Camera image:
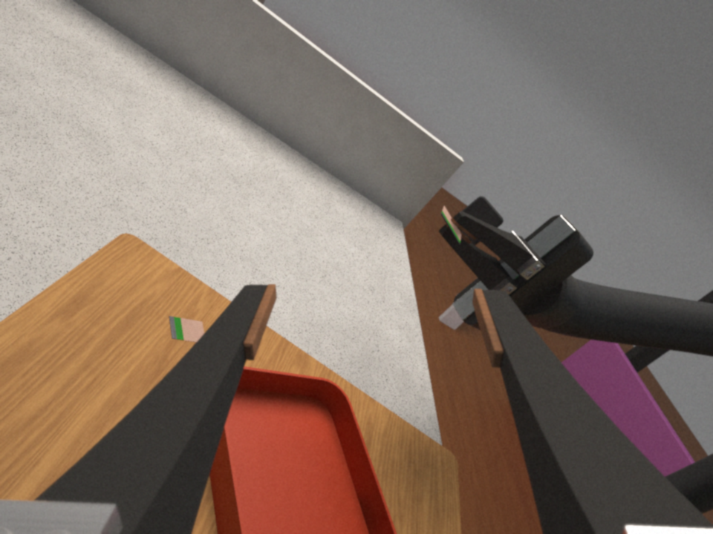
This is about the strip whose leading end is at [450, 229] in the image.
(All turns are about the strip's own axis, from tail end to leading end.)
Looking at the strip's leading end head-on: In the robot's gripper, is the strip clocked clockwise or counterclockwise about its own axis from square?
clockwise
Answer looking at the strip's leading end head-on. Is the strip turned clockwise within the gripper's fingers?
yes
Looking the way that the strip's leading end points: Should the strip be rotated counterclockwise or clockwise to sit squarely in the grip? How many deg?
clockwise, 12°
